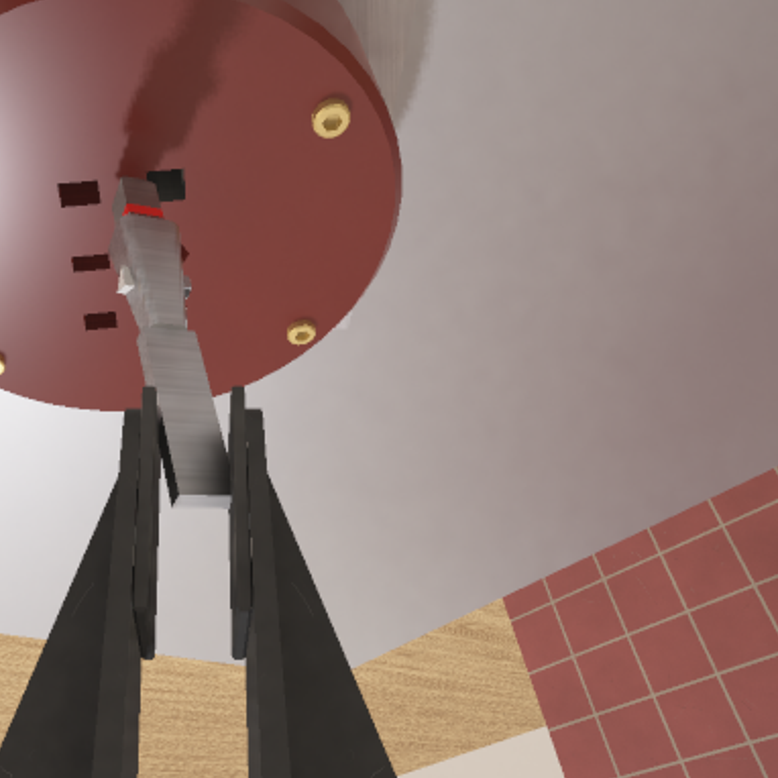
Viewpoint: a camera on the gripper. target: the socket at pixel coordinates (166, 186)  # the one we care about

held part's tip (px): (131, 186)
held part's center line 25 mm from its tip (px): (156, 296)
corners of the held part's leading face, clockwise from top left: (123, 175), (144, 179), (138, 197), (117, 193)
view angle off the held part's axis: 38.3 degrees
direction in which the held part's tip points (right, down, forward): [-0.20, -0.83, 0.52]

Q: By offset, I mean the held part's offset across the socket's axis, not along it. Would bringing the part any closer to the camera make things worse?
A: Yes

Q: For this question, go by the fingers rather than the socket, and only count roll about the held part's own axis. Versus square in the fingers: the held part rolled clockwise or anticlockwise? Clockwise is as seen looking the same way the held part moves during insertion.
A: clockwise

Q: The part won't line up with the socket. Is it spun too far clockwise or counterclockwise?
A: It's spun 21.1° too far clockwise.

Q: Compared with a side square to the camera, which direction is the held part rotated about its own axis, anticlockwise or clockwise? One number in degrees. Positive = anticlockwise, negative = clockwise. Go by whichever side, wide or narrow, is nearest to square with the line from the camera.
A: -27.4
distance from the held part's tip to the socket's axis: 6.0 mm
